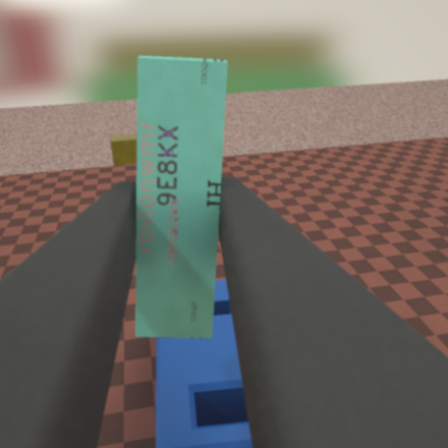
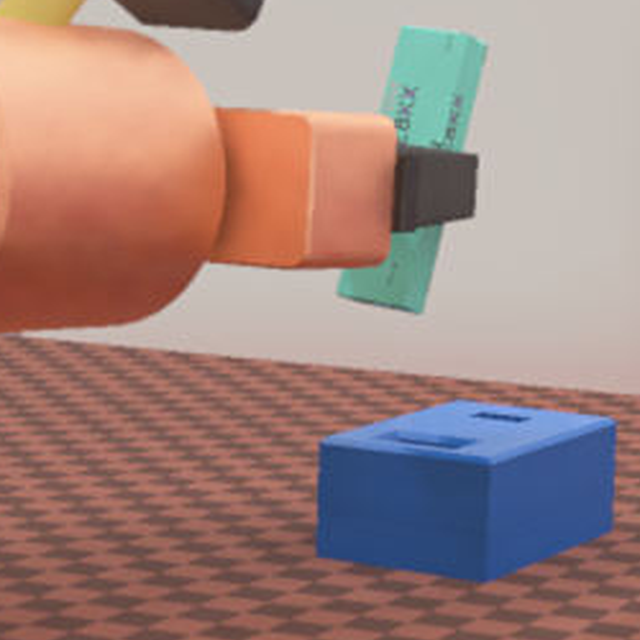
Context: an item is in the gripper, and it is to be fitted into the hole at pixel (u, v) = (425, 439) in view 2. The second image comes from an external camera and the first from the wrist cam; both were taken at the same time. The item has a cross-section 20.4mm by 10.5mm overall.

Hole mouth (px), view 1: (229, 402)
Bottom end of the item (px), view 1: (174, 328)
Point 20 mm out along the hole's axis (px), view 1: (229, 359)
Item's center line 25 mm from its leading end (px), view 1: (177, 243)
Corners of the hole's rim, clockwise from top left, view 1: (193, 388), (258, 382), (267, 416), (196, 423)
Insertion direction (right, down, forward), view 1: [0.03, 0.88, 0.48]
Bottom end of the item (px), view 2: (378, 305)
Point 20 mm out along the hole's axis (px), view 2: (428, 361)
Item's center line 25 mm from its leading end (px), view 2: (402, 209)
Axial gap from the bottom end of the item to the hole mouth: 32.8 mm
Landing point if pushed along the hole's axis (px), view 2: (375, 432)
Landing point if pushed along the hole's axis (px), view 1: (180, 402)
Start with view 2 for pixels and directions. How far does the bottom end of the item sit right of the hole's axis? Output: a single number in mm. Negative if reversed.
-13.0
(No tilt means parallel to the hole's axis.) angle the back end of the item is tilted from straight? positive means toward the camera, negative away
-11°
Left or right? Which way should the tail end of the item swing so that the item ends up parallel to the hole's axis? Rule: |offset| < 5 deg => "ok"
Left
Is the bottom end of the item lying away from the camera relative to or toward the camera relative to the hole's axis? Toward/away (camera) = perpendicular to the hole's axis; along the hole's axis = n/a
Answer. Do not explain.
Away
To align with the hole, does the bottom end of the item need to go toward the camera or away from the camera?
Toward
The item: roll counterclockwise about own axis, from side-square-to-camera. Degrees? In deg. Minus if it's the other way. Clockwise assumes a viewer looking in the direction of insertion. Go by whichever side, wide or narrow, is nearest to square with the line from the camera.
-32
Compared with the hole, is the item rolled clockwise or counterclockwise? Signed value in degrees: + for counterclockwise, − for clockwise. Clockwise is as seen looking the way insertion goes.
-3
